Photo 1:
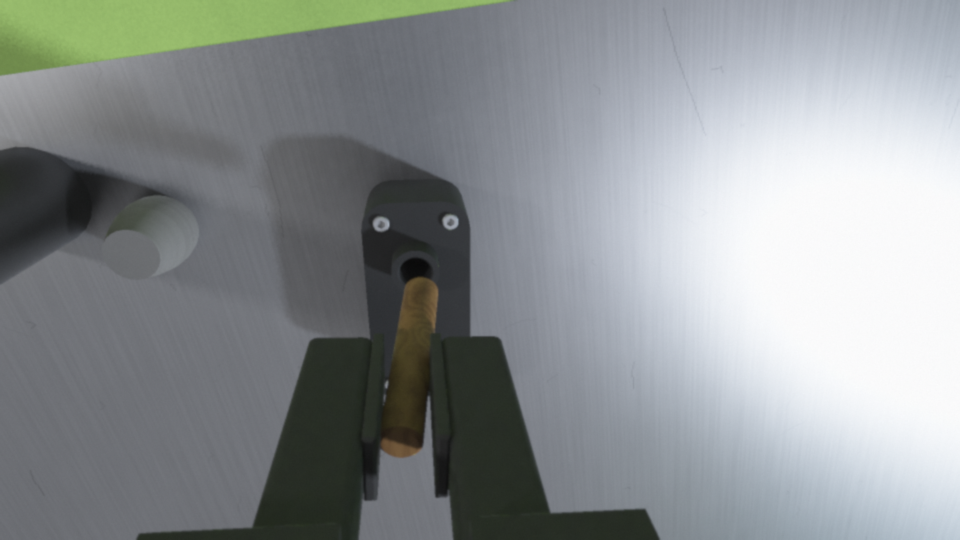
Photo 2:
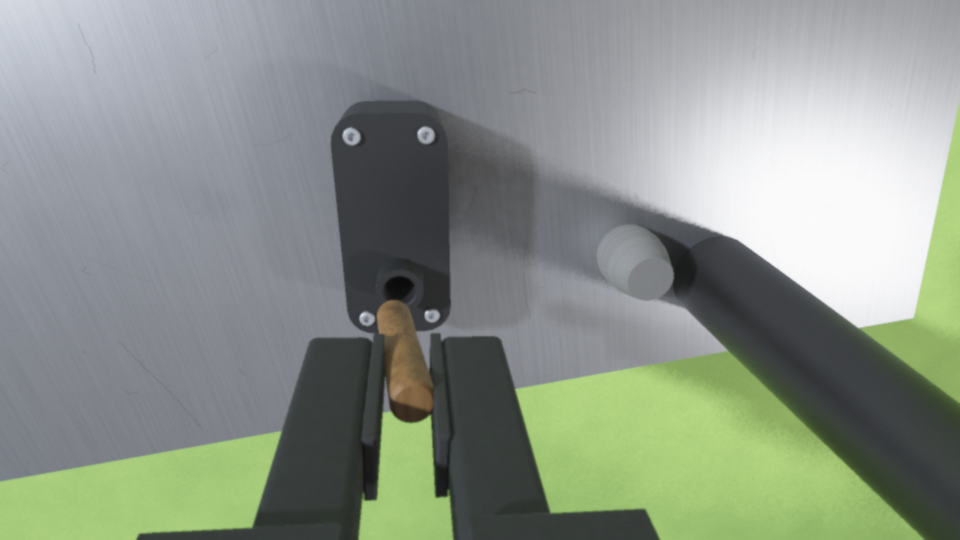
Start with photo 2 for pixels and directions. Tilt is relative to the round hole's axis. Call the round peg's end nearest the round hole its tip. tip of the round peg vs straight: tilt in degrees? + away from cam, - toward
+10°

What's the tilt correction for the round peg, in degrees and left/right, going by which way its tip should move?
5° right

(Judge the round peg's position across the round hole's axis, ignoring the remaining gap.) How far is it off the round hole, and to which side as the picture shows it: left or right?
1.3 mm to the left

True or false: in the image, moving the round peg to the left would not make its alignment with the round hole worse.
False

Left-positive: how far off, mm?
1.3 mm

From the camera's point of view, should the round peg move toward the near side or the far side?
Toward the near side.
